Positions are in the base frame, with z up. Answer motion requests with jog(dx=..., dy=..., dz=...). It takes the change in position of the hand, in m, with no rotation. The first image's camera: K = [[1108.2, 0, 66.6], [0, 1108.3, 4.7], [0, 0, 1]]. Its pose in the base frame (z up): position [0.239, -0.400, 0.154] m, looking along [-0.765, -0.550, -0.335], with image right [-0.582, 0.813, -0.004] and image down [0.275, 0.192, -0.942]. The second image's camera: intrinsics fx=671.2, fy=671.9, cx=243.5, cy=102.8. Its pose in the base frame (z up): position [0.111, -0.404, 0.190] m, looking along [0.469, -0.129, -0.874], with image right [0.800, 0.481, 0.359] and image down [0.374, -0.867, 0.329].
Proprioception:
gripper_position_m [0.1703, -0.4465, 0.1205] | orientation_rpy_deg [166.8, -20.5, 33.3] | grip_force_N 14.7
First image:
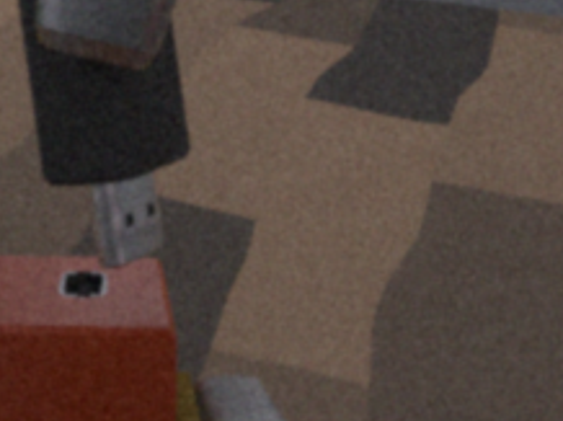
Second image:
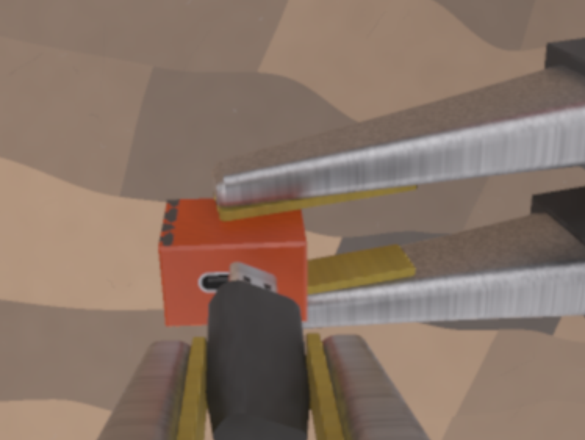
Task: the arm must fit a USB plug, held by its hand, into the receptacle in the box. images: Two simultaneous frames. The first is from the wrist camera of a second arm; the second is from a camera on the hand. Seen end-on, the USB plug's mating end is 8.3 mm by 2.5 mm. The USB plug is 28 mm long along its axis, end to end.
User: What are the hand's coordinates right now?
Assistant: [0.1703, -0.4465, 0.1205]
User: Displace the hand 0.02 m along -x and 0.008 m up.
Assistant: jog(dx=-0.0200, dy=0.0000, dz=0.0080)
